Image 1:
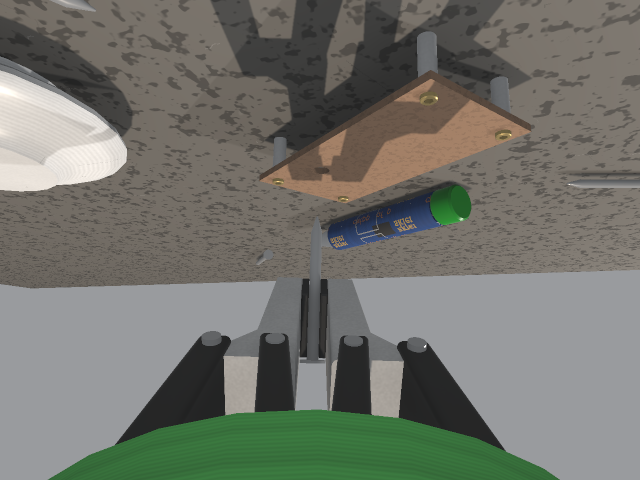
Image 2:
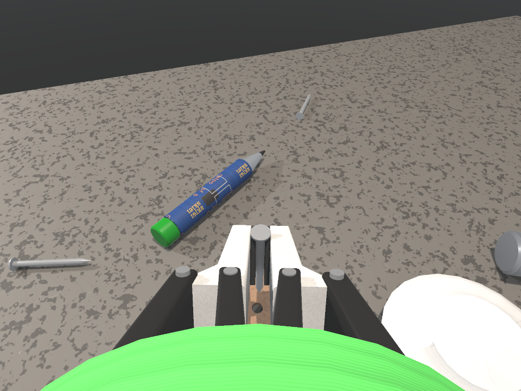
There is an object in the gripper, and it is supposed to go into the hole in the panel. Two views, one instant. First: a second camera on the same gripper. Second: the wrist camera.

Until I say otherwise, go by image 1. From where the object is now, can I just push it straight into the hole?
Yes. It's lined up and straight, so slide it straight in.
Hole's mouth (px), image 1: (320,170)
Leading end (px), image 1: (317,216)
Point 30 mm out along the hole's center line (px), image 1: (318,250)
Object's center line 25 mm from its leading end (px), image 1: (314,286)
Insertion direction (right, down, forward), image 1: [0.03, -0.97, 0.24]
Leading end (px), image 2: (259,292)
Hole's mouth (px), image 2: (257,307)
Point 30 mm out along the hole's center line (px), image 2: (257,279)
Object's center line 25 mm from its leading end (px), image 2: (259,265)
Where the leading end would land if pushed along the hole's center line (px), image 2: (258,307)
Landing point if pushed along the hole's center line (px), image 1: (318,170)
